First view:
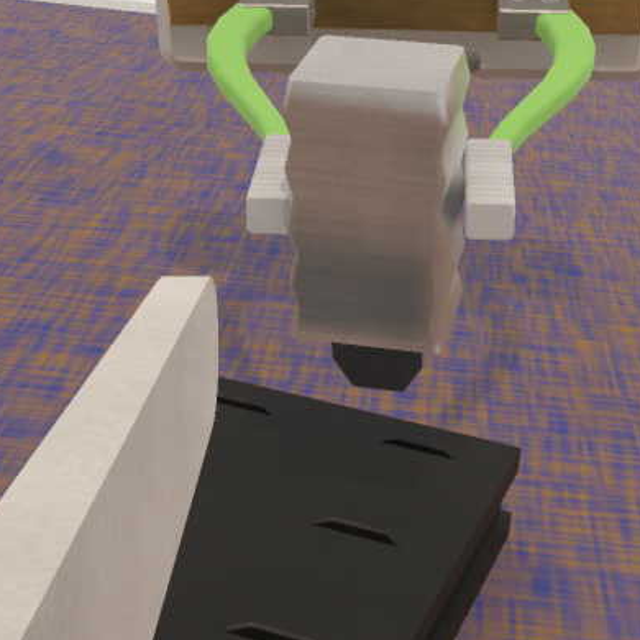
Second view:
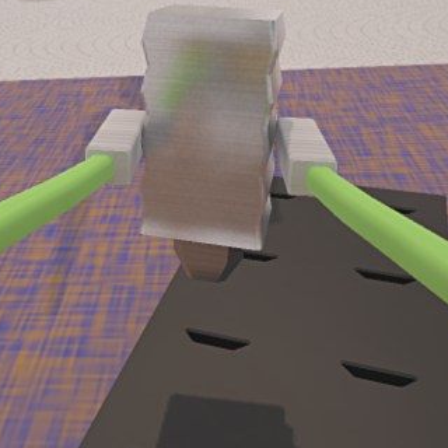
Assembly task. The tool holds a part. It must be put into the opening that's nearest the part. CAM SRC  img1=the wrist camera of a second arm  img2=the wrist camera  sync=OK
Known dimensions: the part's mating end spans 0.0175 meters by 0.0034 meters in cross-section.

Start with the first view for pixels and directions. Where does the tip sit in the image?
[378, 386]
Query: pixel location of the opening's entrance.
[356, 529]
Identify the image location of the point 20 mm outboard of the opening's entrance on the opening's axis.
[366, 437]
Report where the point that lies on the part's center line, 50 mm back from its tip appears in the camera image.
[378, 144]
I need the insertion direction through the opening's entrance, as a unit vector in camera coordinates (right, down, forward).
[-0.10, 0.92, 0.37]
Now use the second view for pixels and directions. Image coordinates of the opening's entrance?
[215, 340]
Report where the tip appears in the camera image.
[205, 279]
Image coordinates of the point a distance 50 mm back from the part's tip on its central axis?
[215, 80]
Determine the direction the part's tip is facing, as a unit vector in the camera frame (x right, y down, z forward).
[-0.03, 0.96, 0.29]
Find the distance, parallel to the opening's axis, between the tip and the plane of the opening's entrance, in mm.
27 mm
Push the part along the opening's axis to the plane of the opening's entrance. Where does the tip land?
[210, 361]
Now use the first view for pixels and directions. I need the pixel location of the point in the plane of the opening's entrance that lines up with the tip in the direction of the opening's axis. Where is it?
[365, 510]
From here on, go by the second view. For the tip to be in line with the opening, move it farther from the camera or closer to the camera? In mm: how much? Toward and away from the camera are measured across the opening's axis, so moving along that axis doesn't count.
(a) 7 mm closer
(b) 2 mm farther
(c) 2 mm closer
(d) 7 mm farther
d
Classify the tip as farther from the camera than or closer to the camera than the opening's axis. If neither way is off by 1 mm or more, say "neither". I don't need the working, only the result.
closer
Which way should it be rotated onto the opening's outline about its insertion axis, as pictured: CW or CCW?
CW
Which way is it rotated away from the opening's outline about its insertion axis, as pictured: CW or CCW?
CCW
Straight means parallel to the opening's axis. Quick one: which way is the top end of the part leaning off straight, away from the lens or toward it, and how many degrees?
Away from the lens, 8°
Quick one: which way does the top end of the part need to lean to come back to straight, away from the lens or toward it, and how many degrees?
Toward the lens, 8°
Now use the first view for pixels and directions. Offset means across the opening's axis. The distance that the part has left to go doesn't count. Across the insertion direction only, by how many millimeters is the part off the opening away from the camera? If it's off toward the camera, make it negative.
+8 mm
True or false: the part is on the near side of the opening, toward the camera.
False
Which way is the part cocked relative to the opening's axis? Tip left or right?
right
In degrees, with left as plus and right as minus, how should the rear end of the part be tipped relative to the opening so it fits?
-5°
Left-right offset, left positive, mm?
-1 mm
